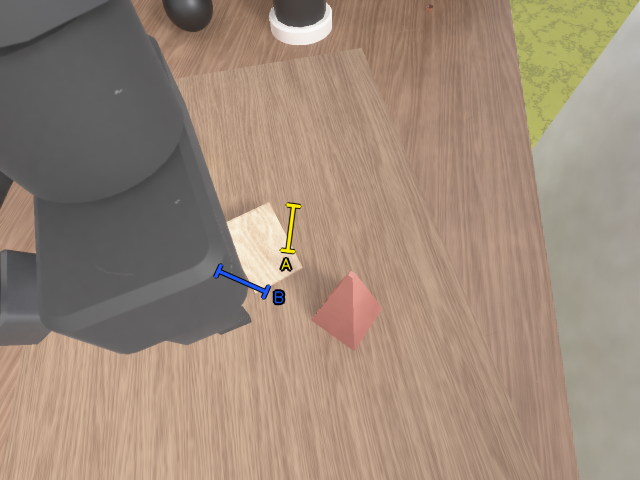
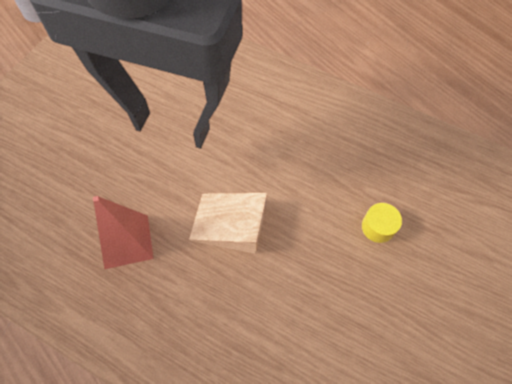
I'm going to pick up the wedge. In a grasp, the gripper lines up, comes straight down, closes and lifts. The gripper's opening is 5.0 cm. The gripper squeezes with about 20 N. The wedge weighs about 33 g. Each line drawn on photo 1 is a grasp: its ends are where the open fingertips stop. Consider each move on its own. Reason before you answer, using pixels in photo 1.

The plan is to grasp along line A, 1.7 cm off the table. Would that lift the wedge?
Open fingertips: (287, 250) and (293, 205)
Way in: clear.
The fingers overlap it by 0.4 cm from their tips.
They meet a corner or a slope.
That's too steep for friction to hold.
Answer: No.

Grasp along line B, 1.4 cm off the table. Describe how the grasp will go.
Open fingertips: (218, 270) and (266, 291)
Way in: clear.
Between the pads: nothing. They close 0.2 cm short of it.
Answer: The fingers miss it, and close on air.
